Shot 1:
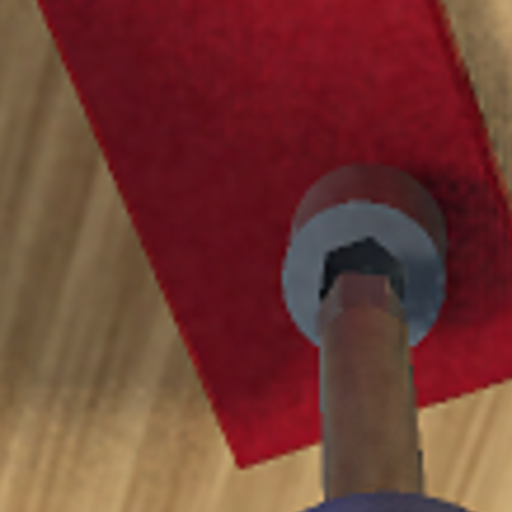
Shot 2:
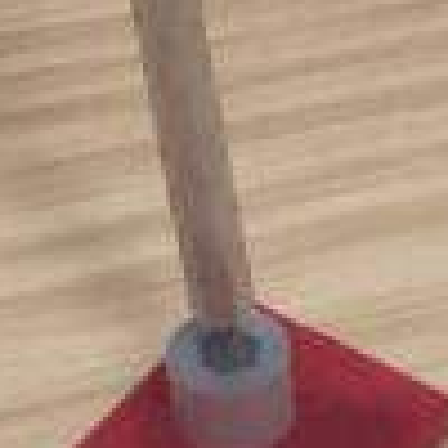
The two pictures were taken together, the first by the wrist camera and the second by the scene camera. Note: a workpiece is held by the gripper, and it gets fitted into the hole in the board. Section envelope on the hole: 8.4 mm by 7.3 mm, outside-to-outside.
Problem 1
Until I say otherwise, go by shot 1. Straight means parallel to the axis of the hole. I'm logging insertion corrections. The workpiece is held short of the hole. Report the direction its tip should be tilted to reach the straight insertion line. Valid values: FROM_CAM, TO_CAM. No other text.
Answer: TO_CAM

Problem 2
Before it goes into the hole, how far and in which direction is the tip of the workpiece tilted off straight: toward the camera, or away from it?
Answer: 2° away from the camera

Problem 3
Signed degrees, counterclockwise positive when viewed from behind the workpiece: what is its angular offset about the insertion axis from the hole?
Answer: -22

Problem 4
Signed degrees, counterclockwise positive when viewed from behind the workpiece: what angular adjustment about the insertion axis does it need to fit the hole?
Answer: +22

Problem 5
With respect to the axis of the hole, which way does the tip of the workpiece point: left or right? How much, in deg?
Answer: 4 degrees left

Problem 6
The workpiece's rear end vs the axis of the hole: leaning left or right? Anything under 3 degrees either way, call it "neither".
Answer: Right
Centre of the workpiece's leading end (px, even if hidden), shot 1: (361, 310)
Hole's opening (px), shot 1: (363, 283)
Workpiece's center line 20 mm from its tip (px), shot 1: (367, 396)
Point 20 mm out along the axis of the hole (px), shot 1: (350, 372)
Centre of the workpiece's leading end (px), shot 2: (224, 312)
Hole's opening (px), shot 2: (227, 350)
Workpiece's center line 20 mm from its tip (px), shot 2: (199, 180)
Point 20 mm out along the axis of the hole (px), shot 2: (215, 225)
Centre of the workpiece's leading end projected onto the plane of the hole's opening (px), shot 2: (227, 349)
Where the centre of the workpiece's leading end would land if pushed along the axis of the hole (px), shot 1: (365, 284)
